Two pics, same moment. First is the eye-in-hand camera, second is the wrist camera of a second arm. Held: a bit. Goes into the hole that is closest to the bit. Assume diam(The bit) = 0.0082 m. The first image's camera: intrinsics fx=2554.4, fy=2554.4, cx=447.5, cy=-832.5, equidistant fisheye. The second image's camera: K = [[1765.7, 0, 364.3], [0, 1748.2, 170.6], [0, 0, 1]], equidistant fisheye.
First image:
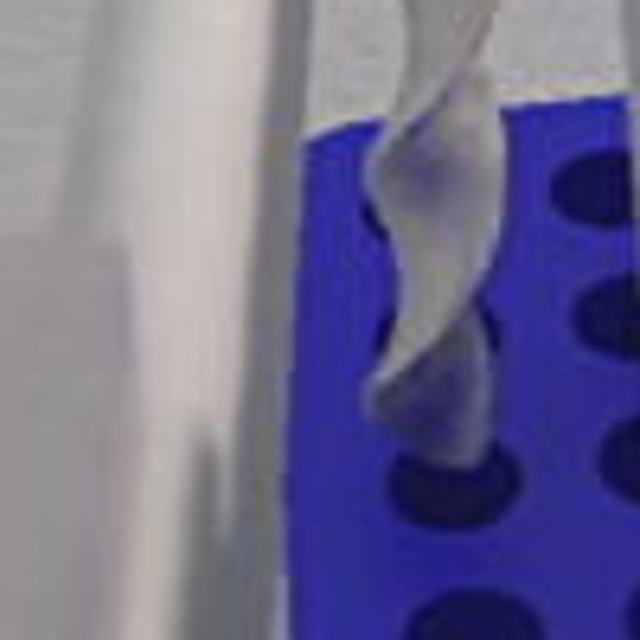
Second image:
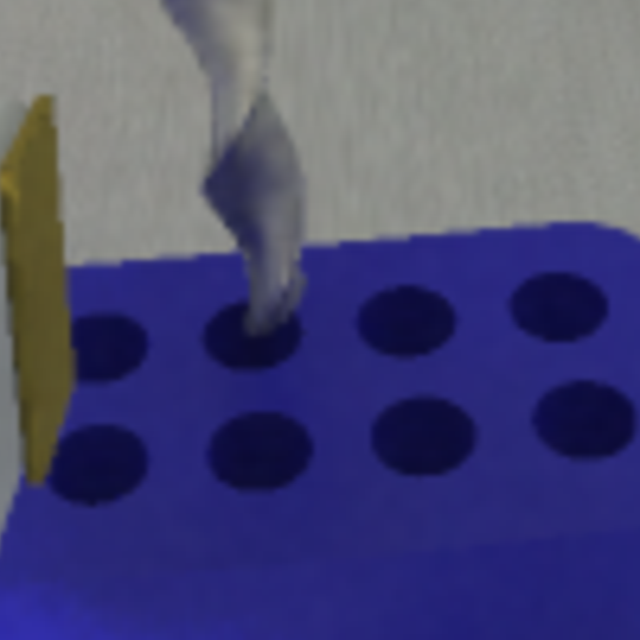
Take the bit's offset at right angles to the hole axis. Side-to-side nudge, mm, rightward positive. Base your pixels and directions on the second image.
-2 mm
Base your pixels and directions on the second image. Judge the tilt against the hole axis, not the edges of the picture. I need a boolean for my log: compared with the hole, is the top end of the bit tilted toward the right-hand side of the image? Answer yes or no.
no
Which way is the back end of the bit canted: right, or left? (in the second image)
It's canted left.
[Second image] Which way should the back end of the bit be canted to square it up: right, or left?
It should be canted right.
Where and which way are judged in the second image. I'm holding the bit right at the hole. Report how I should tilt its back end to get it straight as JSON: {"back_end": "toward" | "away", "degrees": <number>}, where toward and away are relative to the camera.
{"back_end": "away", "degrees": 5}
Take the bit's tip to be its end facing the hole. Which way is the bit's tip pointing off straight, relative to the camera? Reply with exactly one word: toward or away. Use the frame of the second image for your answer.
away
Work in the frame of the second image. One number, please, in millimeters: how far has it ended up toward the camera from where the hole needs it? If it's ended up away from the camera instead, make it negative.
-1 mm
